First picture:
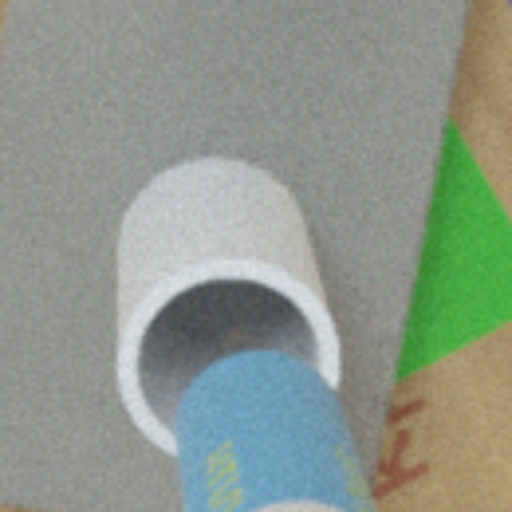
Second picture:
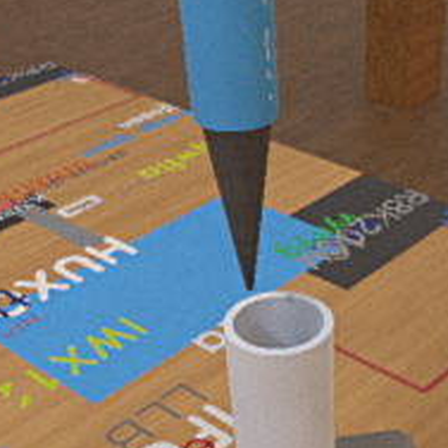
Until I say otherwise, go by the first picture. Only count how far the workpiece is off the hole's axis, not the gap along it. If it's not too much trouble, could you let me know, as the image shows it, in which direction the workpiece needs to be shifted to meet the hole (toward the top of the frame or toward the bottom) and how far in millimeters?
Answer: Toward the bottom of the frame, 4.4 mm
